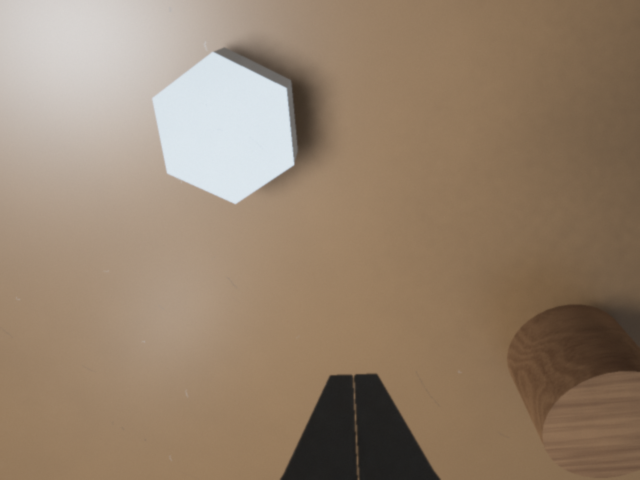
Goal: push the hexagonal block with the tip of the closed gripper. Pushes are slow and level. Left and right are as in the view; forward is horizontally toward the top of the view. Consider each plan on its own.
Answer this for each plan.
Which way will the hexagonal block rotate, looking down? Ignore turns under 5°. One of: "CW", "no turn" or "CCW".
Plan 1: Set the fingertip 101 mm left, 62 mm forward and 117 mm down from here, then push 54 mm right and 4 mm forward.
CW
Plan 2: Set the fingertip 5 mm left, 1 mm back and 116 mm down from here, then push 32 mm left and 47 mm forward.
CCW
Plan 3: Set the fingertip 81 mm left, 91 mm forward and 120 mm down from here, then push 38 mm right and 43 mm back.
CW
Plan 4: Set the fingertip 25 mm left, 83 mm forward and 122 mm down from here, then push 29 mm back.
CW
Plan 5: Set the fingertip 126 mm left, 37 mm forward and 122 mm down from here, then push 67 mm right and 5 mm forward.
no turn
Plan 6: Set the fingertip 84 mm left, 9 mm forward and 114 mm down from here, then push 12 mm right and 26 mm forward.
CW
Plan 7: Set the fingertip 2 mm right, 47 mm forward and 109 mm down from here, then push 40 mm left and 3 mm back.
no turn
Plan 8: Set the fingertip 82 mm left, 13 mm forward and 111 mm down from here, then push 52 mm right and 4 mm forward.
CCW
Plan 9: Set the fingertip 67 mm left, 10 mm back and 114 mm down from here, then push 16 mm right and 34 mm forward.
CCW
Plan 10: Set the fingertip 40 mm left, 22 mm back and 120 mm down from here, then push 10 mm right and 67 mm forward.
CCW
